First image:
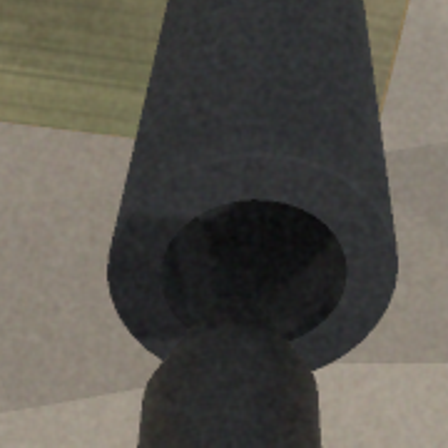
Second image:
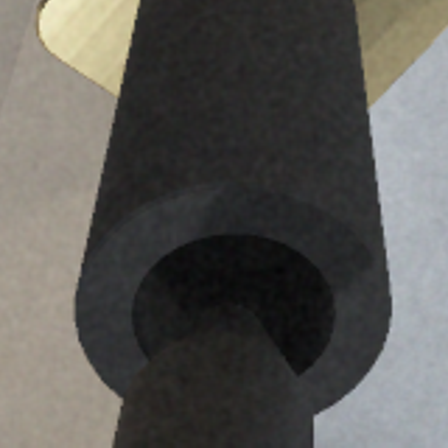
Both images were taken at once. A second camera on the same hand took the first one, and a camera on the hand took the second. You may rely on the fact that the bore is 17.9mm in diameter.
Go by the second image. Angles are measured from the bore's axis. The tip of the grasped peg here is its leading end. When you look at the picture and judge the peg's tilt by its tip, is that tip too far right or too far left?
The tip is too far right.

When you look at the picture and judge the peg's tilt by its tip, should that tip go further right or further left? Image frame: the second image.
The tip should go further left.

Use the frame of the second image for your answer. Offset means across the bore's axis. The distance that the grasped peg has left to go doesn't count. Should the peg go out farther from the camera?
Yes

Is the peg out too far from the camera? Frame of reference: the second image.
No
